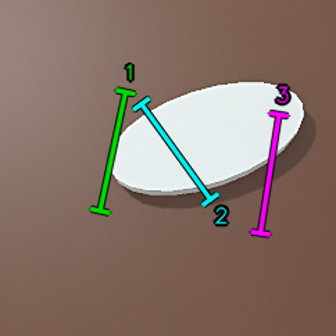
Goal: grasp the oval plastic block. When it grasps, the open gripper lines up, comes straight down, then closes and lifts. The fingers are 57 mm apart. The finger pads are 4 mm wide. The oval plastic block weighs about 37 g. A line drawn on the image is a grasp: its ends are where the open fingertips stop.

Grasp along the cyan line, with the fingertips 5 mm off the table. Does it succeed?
Yes
